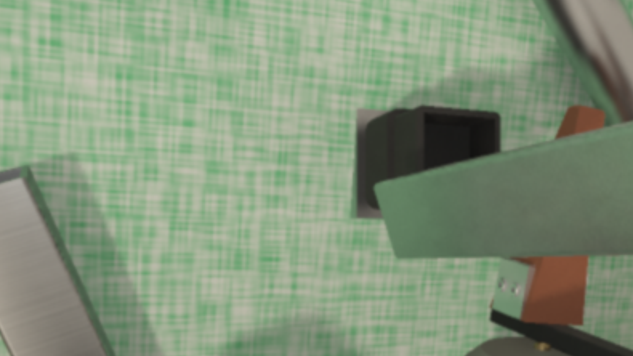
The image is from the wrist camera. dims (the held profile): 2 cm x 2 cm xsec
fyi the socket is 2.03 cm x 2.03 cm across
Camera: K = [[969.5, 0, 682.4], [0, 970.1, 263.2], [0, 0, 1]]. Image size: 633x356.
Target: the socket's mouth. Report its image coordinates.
(460, 152)

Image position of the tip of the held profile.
(421, 212)

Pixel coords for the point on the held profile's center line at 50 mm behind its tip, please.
(501, 201)

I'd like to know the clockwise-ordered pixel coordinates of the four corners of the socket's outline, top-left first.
(423, 112), (494, 118), (494, 190), (423, 187)

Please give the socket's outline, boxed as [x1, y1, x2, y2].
[423, 112, 494, 190]

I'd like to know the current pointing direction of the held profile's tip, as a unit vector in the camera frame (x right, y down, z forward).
[-0.56, 0.00, 0.83]

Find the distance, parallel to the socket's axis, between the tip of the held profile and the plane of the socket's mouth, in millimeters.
12.0 mm

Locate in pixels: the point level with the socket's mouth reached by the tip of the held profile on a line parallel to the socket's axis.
(407, 214)

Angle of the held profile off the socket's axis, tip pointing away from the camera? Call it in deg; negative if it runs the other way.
-2

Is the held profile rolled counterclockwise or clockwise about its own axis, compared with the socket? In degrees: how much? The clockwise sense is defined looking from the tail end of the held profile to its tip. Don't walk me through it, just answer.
Counterclockwise, 17°

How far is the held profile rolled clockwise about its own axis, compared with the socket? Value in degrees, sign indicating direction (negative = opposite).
-17

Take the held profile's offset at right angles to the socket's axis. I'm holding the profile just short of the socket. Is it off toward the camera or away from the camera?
It's off toward the camera.

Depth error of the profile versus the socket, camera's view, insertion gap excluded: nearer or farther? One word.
nearer

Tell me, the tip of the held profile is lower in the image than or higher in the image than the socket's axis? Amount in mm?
Lower, 13.3 mm
